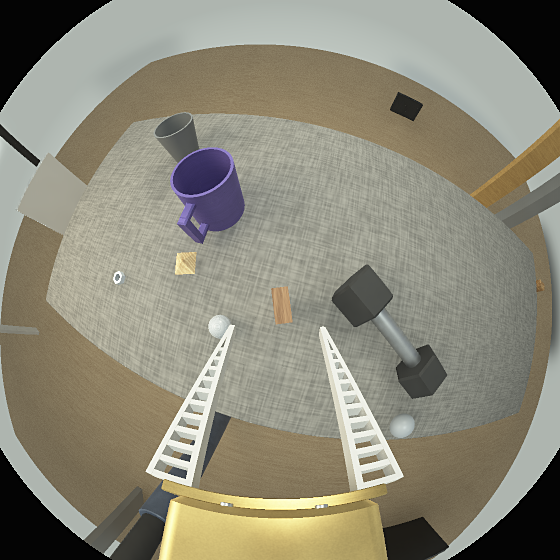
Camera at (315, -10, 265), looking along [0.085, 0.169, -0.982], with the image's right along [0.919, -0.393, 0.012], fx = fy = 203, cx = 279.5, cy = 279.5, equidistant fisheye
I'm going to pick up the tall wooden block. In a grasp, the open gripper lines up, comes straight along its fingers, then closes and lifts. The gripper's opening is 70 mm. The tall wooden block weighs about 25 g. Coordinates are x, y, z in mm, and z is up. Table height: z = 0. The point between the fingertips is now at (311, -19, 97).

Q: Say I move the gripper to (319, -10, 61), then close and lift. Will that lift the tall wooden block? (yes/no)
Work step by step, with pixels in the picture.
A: Open fingertips: (246, 315) and (316, 317)
Their height above the table: 61 mm
Way in: clear.
The fingers overlap it by 18 mm from their tips.
Width at the pads: 14 mm
Once gripped, the pads press on it head-on.
Weight: about 25 g
Center of mass: (280, 308)
The pads can hold that.
Answer: yes

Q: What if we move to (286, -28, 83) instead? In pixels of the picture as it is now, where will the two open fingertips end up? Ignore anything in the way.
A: (218, 346) and (295, 349)

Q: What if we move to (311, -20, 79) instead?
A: (240, 328) and (316, 330)

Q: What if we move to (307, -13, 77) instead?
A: (233, 323) and (309, 325)

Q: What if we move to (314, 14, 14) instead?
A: (242, 300) and (298, 301)
